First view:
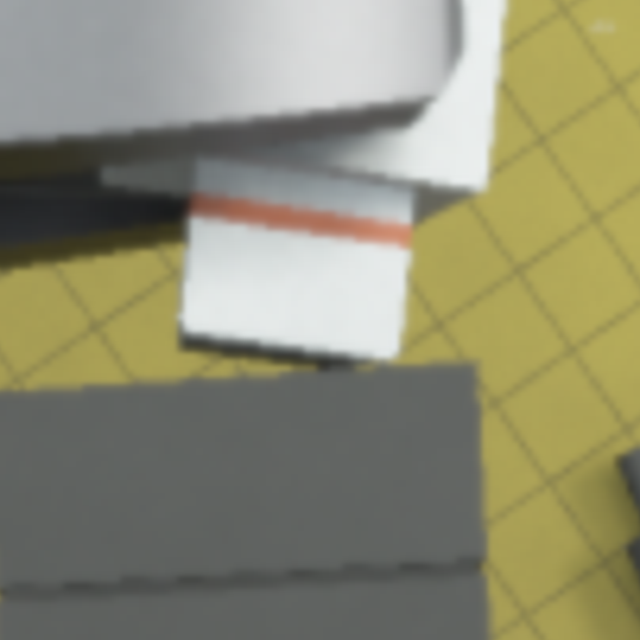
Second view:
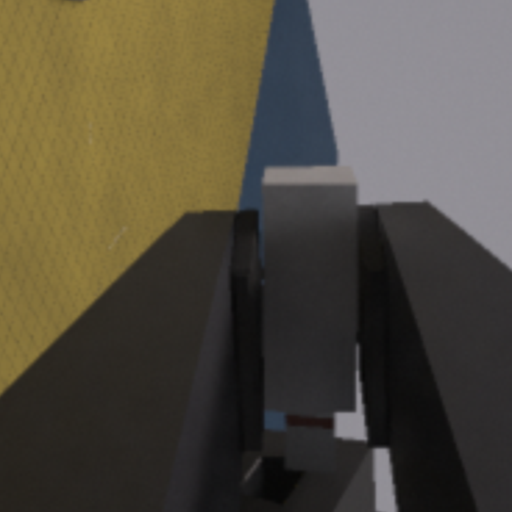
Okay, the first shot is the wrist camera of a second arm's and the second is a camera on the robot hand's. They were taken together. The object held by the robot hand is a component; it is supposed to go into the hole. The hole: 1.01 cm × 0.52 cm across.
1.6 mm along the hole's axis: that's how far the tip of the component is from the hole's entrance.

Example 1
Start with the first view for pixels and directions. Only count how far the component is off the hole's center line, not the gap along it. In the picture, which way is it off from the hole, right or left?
right

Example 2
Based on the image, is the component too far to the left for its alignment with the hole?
No

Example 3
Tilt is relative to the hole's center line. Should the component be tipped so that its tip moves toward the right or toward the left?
Its tip should move toward the right.

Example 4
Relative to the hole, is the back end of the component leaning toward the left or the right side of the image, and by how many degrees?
Toward the right side, 8 degrees

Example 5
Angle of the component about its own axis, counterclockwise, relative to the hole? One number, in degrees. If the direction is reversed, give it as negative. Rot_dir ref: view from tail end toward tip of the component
+18

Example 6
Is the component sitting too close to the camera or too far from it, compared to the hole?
Too close

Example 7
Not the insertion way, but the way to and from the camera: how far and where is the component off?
3.2 mm too close to the camera
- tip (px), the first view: x=271, y=353
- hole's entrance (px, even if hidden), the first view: x=229, y=405
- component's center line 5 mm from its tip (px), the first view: x=283, y=237
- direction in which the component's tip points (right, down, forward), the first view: [-0.10, 1.00, -0.01]
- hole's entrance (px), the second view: x=273, y=476
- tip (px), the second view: x=309, y=458
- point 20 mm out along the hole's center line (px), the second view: x=264, y=293
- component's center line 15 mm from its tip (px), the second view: x=309, y=315
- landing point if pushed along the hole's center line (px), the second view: x=309, y=472
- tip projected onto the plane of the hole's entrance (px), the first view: x=273, y=390
